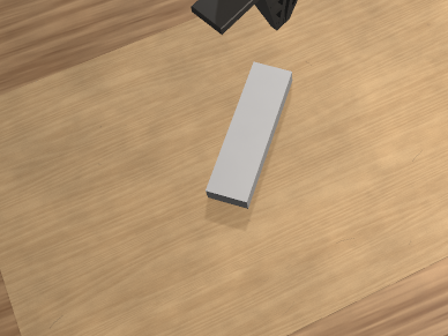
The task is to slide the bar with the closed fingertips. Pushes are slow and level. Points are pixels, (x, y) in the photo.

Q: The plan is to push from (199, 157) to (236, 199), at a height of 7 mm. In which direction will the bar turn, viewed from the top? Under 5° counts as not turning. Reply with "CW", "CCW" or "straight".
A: CCW
